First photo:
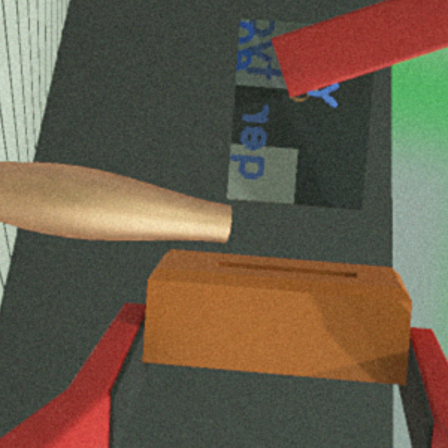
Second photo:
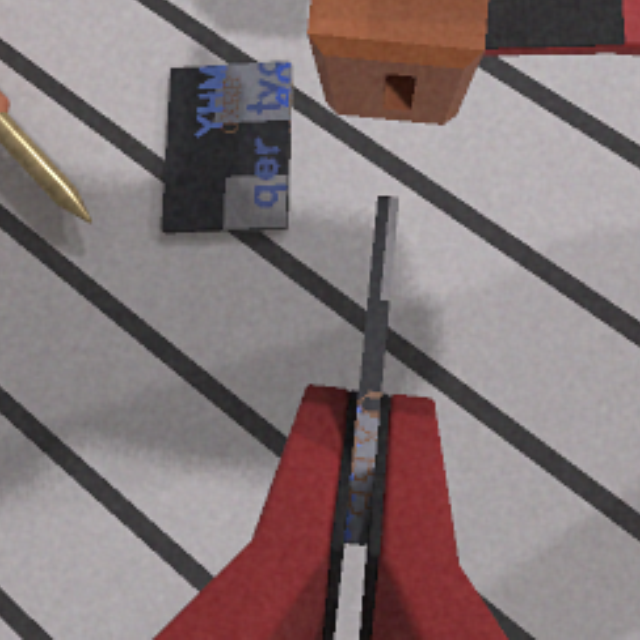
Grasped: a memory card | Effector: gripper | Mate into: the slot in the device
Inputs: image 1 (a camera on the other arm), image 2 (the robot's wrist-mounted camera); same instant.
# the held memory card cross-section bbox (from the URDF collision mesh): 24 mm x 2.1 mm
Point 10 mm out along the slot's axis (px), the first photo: x=291, y=214
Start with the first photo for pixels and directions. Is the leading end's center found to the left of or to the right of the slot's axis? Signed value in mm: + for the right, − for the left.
0
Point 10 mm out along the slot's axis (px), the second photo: x=389, y=187
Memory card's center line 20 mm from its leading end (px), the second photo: x=369, y=401
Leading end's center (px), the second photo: x=387, y=205
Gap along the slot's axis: 12 mm
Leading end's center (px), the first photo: x=294, y=203
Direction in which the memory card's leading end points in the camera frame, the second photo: [0.10, -0.97, 0.21]
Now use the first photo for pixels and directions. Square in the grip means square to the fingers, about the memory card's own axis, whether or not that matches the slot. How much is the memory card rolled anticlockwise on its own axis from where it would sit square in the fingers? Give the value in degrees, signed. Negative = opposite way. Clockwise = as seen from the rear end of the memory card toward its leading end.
0
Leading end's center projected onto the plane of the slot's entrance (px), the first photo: x=289, y=269
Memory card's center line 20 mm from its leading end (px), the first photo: x=303, y=91
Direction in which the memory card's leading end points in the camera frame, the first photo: [-0.08, 1.00, 0.04]
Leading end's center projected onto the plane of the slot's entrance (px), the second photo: x=398, y=93
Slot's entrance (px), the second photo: x=398, y=94
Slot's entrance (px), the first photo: x=287, y=269
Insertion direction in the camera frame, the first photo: [-0.07, 1.00, 0.04]
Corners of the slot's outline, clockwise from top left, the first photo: x=218, y=261, x=356, y=272, x=358, y=277, x=216, y=266
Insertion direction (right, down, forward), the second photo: [0.10, -0.97, 0.20]
